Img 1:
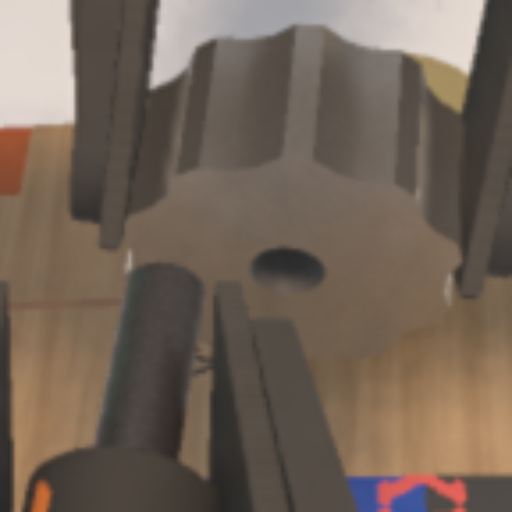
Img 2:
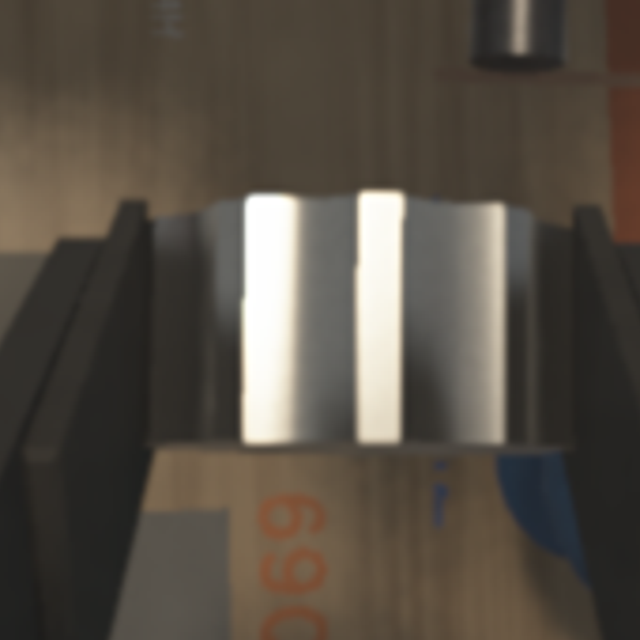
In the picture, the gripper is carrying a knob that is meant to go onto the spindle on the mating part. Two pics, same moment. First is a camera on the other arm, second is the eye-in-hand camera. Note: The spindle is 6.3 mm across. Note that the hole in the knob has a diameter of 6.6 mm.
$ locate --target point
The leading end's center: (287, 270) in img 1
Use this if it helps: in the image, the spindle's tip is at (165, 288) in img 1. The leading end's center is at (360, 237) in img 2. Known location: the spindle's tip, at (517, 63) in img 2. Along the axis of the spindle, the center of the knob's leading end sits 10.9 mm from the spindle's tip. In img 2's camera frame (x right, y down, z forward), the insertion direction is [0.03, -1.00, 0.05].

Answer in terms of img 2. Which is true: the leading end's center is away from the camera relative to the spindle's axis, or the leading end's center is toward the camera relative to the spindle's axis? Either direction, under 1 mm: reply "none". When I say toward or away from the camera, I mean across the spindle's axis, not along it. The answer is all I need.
Away
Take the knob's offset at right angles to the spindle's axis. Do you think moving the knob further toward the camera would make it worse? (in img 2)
No
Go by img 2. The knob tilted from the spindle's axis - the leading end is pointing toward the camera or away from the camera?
Away
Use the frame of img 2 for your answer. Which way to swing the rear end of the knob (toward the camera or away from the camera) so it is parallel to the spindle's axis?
Away
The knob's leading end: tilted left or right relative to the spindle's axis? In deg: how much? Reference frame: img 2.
Left, 1°
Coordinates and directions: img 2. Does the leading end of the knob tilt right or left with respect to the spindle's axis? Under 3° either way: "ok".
ok
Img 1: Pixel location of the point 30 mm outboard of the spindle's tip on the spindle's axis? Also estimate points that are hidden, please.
(210, 39)
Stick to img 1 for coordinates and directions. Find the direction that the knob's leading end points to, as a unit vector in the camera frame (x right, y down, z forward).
[-0.13, 0.84, -0.52]
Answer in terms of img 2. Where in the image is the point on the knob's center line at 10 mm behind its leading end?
(359, 380)
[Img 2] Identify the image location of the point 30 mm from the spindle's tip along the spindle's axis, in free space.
(505, 528)
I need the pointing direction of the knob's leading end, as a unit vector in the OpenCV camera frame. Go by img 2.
[0.01, -0.99, 0.13]
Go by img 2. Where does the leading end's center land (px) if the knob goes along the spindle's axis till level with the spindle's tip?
(365, 82)
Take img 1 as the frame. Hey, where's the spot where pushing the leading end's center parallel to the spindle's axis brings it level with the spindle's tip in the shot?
(276, 368)
